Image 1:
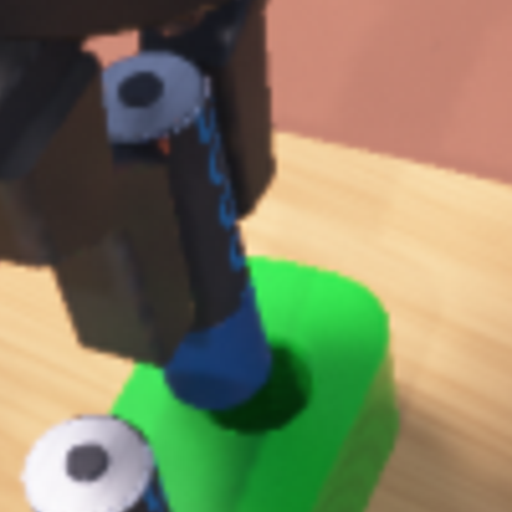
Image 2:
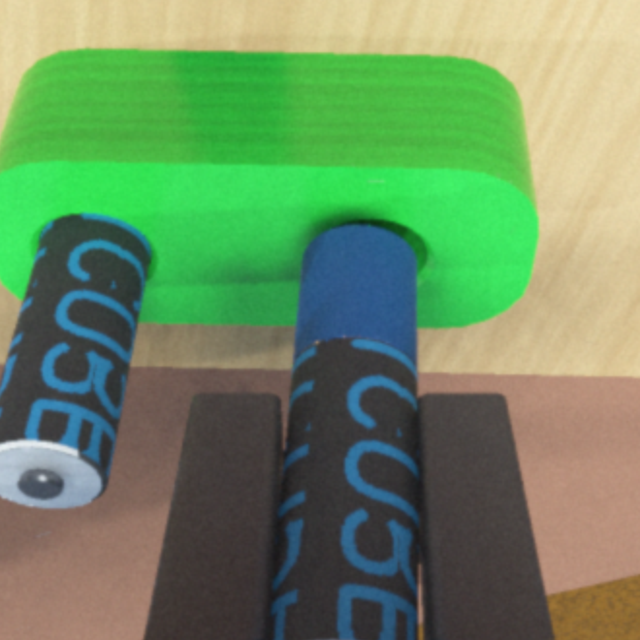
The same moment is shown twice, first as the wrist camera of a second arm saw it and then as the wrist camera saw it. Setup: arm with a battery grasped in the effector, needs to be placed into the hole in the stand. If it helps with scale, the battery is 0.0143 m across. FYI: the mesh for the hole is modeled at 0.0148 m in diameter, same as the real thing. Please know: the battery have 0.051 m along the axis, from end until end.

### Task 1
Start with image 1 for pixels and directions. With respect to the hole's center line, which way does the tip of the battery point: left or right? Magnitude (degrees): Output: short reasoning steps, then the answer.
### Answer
Tip at [217, 366]
50 mm back along its center line: [141, 94]
If it were straight, that would be at [154, 88]
The difference has a component of 13.6 px left
At about 9.32 px/mm, that's 13.6 / 9.32 = 1.5 mm
Its tail end leans asin(1.5 / 50) = 2° that way, so its tip points right
=> Right, 2°

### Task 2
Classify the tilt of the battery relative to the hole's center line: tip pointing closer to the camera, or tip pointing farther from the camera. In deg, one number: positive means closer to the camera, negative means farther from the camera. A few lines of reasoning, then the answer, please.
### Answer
If it were straight, the battery would be seen about 38° from end-on
It's seen about 38° from end-on
Its tail end leans 38 - 38 = 0°
=> 0

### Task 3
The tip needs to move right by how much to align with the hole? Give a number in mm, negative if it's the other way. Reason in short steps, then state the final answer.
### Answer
Tip at [217, 366], hole at [257, 384]
Gap along the axis ≈ 3.9 mm
Pushed straight in, it lands at [221, 384]
Its miss has a component of 34.7 px left
Scale that way ≈ 7.57 px/mm
Offset = 34.7 / 7.57 = 4.6 mm
=> 4.6
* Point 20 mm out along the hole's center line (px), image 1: [237, 287]
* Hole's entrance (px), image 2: [371, 260]
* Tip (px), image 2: [359, 262]
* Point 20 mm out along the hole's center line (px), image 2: [370, 393]
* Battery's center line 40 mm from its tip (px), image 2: [346, 572]
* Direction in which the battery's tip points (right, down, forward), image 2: [0.04, -0.68, 0.73]
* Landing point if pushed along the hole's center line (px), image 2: [359, 237]

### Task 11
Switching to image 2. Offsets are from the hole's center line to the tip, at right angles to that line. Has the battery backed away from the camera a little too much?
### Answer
No

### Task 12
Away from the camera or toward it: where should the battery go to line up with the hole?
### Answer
Away from it
